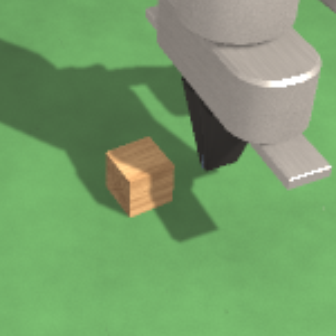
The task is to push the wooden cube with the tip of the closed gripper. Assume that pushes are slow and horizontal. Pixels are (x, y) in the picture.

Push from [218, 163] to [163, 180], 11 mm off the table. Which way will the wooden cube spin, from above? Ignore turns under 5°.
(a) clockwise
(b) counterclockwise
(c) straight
a
